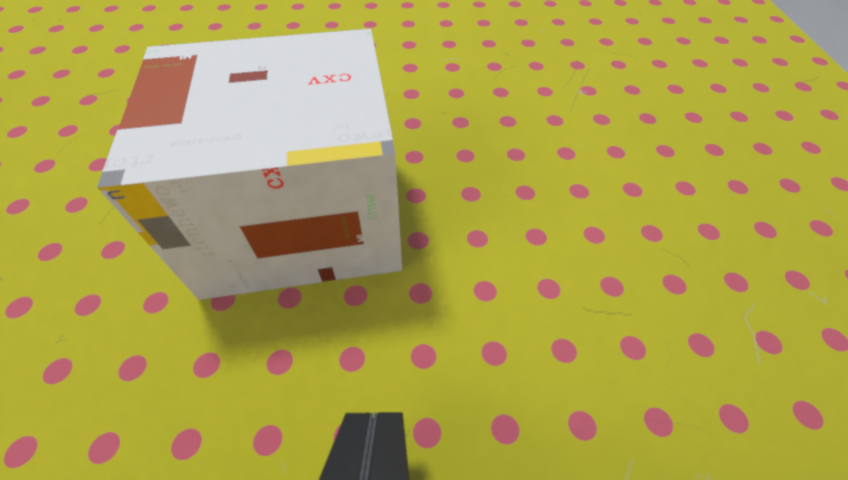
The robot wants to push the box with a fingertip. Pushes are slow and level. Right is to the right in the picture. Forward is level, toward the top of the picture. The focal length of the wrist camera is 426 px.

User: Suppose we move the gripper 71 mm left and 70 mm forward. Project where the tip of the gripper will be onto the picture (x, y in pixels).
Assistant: (173, 219)

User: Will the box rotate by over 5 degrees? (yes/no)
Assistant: yes

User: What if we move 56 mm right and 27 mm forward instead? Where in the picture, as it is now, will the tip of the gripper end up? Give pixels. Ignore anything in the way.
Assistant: (587, 347)

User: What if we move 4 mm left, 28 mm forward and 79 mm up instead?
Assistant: (303, 91)
